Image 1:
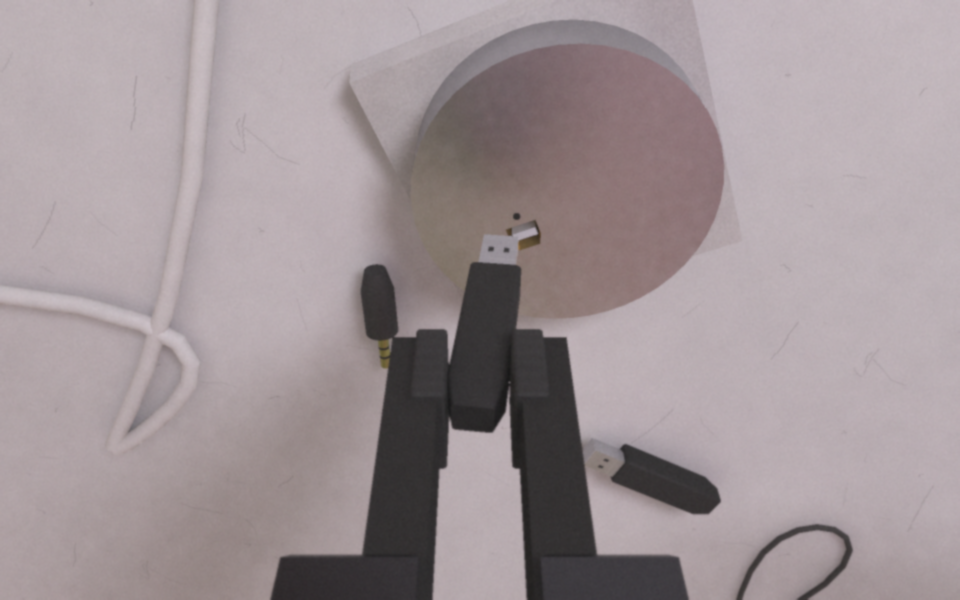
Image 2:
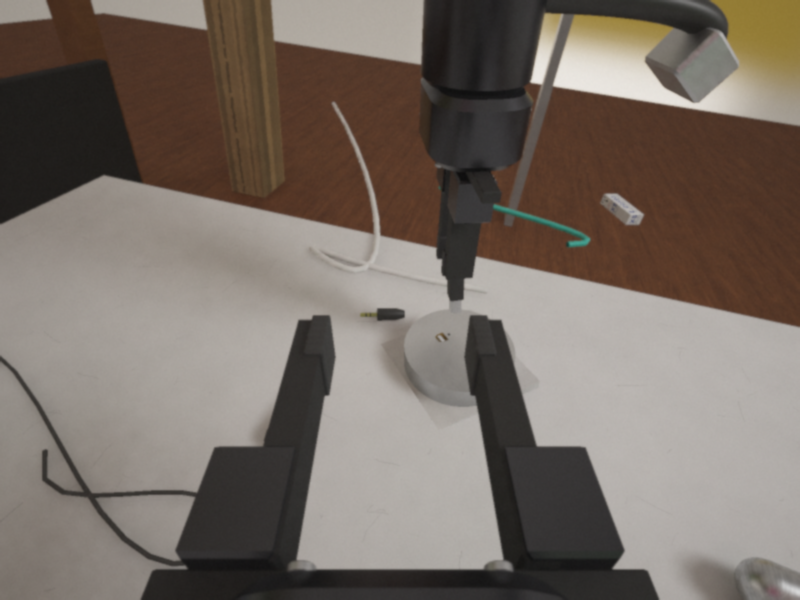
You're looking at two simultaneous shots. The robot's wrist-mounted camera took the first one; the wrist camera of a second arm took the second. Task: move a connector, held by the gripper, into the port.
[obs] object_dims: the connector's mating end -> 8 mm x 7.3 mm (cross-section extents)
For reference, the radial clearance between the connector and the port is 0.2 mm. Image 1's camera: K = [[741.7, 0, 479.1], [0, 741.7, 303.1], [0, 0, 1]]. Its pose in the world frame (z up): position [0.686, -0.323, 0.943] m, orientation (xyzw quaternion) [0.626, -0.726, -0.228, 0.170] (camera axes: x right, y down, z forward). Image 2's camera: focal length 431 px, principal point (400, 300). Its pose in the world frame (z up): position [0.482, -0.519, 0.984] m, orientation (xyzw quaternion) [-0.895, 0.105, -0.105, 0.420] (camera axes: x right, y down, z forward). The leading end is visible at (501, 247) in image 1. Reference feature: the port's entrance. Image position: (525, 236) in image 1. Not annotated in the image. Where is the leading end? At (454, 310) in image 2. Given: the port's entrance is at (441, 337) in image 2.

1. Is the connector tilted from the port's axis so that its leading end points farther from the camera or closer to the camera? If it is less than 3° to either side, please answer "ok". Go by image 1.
ok
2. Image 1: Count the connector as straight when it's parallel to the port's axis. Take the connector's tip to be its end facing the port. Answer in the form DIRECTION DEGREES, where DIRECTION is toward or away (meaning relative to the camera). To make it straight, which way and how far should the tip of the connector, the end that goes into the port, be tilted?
away 2
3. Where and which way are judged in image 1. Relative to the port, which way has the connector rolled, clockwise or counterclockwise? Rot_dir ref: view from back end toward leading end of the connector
Clockwise
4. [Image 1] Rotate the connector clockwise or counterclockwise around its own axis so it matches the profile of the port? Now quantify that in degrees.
21° counterclockwise
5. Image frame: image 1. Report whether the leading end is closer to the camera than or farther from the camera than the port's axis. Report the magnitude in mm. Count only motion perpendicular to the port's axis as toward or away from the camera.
10.3 mm closer
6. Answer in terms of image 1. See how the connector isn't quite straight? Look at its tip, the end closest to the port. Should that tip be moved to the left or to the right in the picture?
Left
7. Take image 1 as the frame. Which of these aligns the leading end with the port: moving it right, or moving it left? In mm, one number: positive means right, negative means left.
6.2
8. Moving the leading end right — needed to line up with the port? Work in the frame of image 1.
Yes
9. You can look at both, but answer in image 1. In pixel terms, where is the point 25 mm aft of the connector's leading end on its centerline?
(489, 318)
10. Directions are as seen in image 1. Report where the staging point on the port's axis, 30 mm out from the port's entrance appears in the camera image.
(531, 306)
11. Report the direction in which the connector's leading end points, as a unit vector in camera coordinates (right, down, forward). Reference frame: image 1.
[0.12, -0.66, 0.75]
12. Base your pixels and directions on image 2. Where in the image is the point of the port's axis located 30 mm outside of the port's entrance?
(444, 307)
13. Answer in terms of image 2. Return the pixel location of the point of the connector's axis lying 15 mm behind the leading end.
(455, 293)
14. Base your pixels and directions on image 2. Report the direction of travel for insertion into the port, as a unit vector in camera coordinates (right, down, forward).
[-0.01, 0.75, 0.67]
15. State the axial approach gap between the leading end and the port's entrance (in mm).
19.8
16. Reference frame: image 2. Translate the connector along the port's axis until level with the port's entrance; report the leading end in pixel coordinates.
(452, 329)
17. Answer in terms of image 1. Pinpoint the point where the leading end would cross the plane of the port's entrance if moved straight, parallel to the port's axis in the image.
(499, 203)
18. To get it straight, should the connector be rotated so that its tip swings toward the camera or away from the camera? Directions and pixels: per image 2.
Away from the camera
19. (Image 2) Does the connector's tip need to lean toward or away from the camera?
It needs to lean away from the camera.
